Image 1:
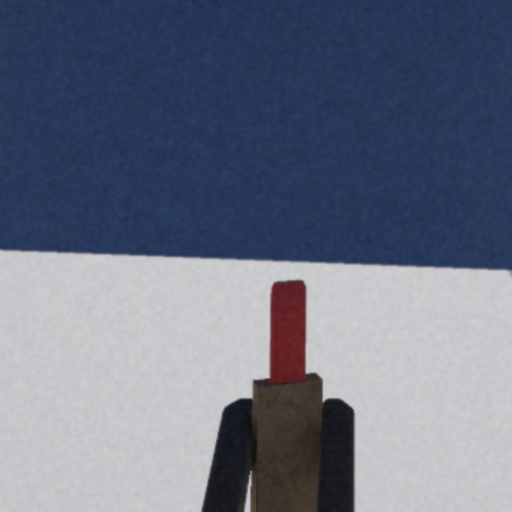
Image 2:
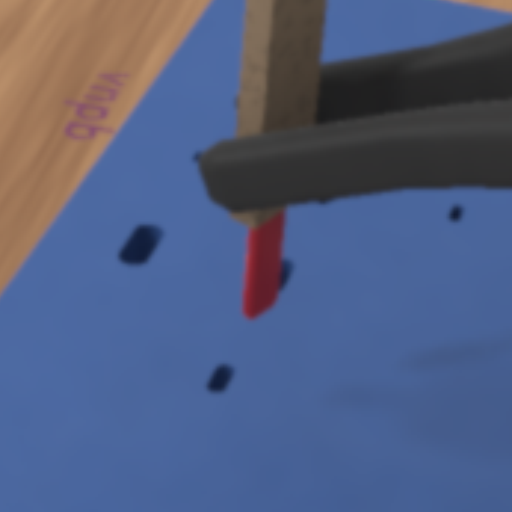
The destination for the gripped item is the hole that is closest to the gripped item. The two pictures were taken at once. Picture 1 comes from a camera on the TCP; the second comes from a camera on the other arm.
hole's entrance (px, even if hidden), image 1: (283, 196)
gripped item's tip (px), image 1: (288, 281)
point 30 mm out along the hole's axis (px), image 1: (270, 442)
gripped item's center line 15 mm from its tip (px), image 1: (287, 410)
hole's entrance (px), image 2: (220, 378)
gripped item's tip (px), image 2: (259, 309)
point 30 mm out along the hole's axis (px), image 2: (245, 102)
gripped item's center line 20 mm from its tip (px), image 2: (276, 123)
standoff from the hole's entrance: 10 mm
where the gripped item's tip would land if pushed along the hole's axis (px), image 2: (250, 395)
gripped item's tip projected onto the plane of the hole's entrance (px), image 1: (292, 199)

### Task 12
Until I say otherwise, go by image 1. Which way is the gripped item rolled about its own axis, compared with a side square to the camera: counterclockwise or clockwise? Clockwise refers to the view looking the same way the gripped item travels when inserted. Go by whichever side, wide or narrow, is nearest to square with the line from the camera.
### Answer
clockwise

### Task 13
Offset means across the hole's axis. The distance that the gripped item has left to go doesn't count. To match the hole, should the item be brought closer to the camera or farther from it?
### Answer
Farther

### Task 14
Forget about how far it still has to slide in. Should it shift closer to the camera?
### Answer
No

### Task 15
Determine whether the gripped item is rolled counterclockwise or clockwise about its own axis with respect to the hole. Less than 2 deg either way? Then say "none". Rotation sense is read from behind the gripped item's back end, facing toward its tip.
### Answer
clockwise

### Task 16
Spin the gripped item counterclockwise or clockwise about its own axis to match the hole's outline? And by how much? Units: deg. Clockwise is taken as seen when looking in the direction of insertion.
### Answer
21 deg counterclockwise

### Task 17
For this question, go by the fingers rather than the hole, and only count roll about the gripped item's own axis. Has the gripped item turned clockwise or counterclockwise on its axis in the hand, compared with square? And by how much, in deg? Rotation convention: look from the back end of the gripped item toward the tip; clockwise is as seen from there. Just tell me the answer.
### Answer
21 deg clockwise

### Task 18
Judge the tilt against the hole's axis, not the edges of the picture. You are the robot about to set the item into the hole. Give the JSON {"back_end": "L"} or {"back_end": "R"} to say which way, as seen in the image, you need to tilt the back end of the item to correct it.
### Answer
{"back_end": "L"}

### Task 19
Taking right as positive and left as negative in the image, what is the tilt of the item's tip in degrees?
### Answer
-2°
